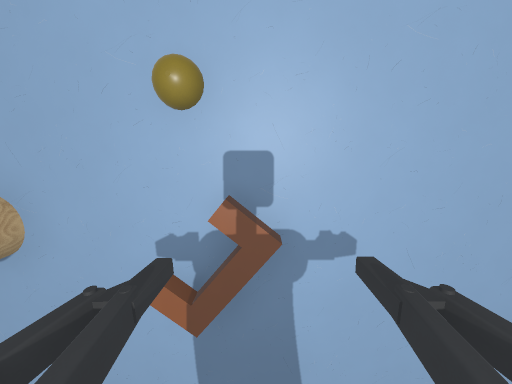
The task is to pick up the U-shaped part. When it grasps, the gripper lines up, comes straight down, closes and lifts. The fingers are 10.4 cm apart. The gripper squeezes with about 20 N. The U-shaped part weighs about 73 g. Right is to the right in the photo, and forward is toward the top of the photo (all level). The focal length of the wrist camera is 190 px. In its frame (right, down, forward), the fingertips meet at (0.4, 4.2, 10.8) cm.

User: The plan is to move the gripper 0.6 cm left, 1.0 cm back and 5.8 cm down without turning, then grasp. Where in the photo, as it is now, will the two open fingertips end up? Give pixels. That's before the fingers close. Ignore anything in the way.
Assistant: (197, 239) and (314, 238)

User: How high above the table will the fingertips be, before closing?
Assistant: 0.6 cm

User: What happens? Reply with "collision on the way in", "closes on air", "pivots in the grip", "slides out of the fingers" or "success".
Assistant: success

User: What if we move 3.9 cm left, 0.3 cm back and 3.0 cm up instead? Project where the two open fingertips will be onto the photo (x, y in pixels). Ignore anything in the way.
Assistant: (52, 310) and (295, 310)

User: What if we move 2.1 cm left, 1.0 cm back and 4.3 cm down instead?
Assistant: (172, 247) and (301, 245)
